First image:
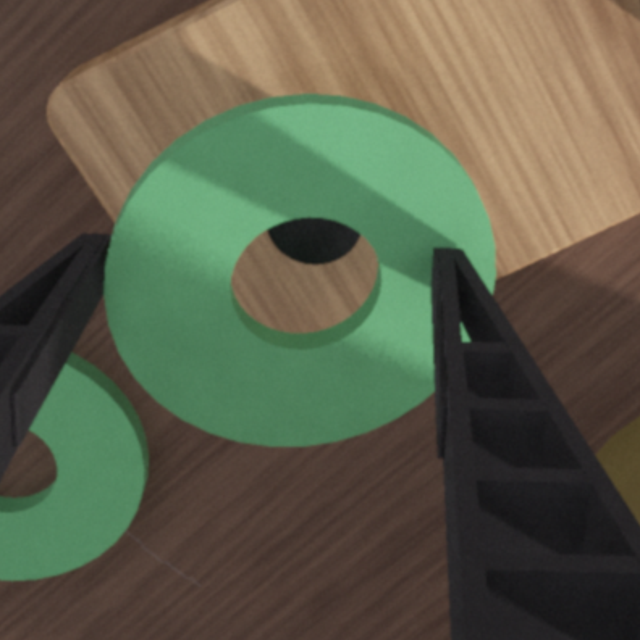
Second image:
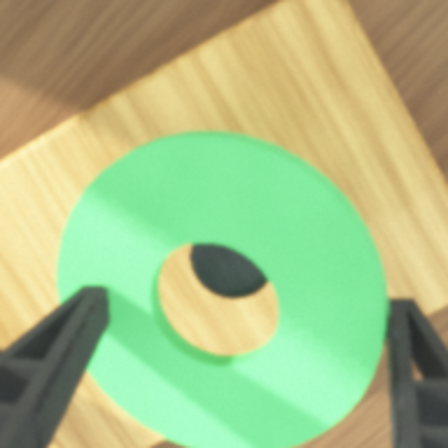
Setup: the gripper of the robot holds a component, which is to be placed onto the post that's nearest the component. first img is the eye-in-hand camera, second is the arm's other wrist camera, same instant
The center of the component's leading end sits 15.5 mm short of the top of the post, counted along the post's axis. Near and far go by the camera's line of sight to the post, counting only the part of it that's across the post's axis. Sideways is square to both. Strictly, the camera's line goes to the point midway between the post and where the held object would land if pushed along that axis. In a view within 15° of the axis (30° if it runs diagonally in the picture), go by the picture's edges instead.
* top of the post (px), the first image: (314, 221)
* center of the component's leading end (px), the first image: (305, 269)
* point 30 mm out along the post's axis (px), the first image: (295, 323)
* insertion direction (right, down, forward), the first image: [-0.05, -0.31, 0.95]
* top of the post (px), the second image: (231, 259)
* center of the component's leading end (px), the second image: (220, 295)
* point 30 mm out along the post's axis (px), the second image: (207, 334)
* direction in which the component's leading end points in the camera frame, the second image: [0.11, -0.23, 0.97]
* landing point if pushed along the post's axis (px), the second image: (232, 260)
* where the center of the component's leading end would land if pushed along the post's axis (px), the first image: (313, 221)
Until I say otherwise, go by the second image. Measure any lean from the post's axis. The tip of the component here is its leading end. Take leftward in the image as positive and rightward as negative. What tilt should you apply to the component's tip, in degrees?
8.9°
